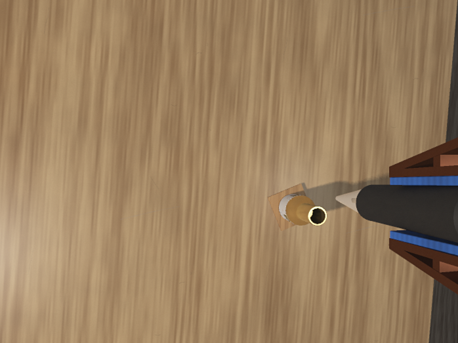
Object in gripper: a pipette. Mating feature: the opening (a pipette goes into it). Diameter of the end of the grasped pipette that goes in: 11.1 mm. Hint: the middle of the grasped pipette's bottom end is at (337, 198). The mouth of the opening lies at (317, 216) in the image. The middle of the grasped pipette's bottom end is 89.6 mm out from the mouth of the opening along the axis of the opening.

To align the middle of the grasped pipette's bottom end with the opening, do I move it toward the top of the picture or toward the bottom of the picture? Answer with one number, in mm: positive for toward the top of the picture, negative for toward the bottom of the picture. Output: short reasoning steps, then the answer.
Tip at (337, 198), opening at (317, 216)
Gap along the axis ≈ 89.6 mm
Pushed straight in, it lands at (295, 192)
Its miss has a component of 23.3 px toward the top of the picture
Scale that way ≈ 1.39 px/mm
Offset = 23.3 / 1.39 = 16.8 mm
=> -16.8
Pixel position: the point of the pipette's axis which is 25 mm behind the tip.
(360, 201)
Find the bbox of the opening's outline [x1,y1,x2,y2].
[309, 207, 325, 224]
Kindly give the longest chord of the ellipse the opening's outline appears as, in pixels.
16
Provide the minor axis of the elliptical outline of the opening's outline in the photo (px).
16
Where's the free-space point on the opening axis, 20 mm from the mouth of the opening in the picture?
(326, 218)
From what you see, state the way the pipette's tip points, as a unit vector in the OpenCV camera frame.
[-0.11, -0.02, 0.99]
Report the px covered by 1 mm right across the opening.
1.4
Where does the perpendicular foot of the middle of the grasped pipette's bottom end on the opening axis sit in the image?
(372, 234)
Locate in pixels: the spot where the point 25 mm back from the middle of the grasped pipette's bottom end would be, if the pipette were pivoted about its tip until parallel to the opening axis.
(360, 201)
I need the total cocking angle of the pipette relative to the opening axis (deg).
0
